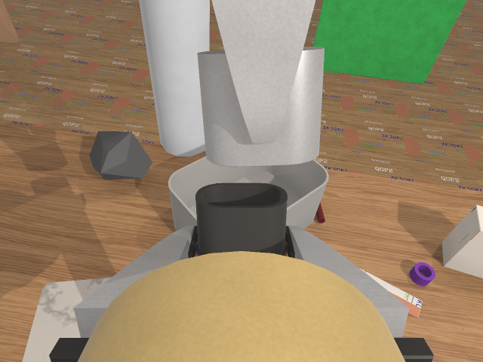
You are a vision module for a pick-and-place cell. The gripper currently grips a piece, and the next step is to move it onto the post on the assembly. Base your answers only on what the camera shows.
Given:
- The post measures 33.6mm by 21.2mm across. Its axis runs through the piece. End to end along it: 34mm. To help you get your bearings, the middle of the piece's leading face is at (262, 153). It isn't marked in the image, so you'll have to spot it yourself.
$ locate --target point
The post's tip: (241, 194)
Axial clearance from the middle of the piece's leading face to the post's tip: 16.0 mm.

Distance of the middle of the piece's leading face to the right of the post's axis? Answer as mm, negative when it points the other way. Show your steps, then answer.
Leading end at (262, 153), post at (241, 194)
Gap along the axis ≈ 16.0 mm
Pushed straight on, it lands at (260, 194)
Its miss has a component of 19.5 px to the right
Scale that way ≈ 2.73 px/mm
Offset = 19.5 / 2.73 = 7.1 mm
Final answer: 7.1
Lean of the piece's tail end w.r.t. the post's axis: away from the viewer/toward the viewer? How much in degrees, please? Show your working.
If it were straight, the piece would be seen about 71° from end-on
It's seen about 71° from end-on
Its tail end leans 71 - 71 = 0°
Final answer: 0°
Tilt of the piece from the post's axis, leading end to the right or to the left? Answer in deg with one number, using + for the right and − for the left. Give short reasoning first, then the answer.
Leading end at (262, 153)
10 mm back along its center line: (261, 124)
If it were straight, that would be at (262, 124)
The difference has a component of 1.2 px to the left
At about 2.97 px/mm, that's 1.2 / 2.97 = 0.4 mm
Its tail end leans asin(0.4 / 10) = 2° that way, so its leading end points to the right
Final answer: 2
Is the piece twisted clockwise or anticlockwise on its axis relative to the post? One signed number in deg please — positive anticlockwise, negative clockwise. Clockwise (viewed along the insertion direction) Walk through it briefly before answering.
Across its leading end, its midline runs from (206, 155) to (317, 150)
Matched to the post, that would run from (206, 155) to (317, 150)
So it's rolled about 0°
Final answer: 0
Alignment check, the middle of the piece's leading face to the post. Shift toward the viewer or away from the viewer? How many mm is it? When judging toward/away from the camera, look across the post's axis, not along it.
toward, 0.3 mm
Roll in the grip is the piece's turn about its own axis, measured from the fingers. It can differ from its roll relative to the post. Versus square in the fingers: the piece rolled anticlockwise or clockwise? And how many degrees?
0°
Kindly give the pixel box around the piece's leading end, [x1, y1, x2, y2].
[206, 141, 318, 167]
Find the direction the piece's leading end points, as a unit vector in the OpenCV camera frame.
[0.04, 0.92, 0.40]
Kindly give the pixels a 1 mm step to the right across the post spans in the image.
2.7
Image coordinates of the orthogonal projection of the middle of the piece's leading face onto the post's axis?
(241, 153)
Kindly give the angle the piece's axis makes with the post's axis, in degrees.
2°
